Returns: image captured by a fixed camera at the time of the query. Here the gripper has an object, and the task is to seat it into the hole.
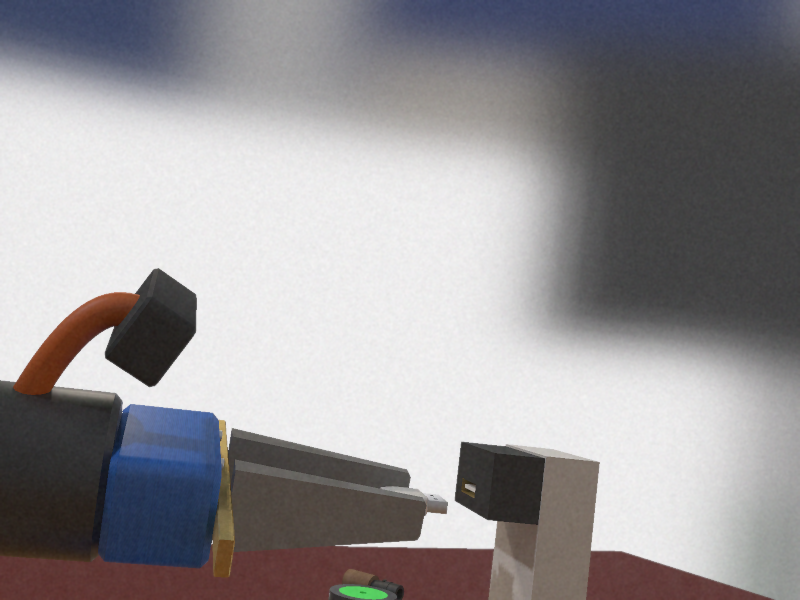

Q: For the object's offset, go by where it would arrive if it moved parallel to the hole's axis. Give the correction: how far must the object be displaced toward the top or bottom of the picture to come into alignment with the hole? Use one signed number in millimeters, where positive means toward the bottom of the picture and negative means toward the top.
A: -8.5 mm
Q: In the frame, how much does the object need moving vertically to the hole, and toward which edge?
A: 8.5 mm, toward the top edge
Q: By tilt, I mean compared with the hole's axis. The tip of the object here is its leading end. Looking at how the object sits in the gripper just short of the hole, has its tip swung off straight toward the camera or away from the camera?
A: Its tip has swung 3° toward the camera.
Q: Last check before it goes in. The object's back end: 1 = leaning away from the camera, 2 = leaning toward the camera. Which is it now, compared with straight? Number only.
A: 1
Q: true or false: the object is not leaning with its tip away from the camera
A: true
